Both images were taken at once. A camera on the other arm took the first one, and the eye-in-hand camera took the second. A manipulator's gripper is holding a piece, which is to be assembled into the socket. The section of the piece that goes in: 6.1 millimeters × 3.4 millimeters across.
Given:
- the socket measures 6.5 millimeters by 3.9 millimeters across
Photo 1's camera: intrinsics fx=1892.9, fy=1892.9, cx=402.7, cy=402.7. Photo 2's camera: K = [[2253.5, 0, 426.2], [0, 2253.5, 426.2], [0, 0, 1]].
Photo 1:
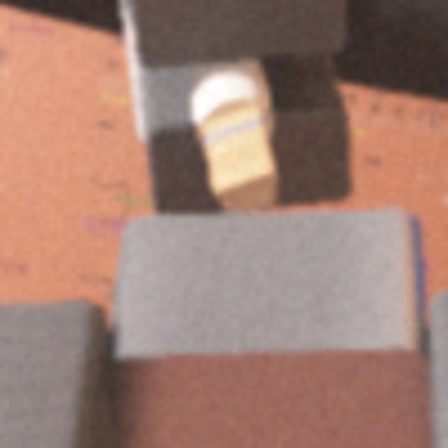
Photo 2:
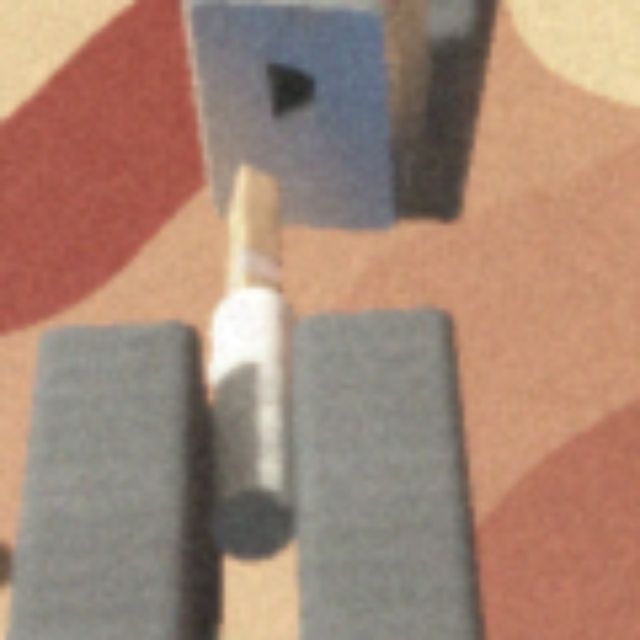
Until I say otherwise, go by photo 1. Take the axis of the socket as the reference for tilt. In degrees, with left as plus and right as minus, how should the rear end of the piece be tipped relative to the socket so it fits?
-6°
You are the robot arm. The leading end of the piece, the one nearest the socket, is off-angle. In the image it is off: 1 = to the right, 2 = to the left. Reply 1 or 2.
1
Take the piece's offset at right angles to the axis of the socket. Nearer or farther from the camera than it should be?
nearer
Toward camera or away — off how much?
1 mm toward the camera.
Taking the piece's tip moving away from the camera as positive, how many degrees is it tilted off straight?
-12°
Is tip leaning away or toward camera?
toward
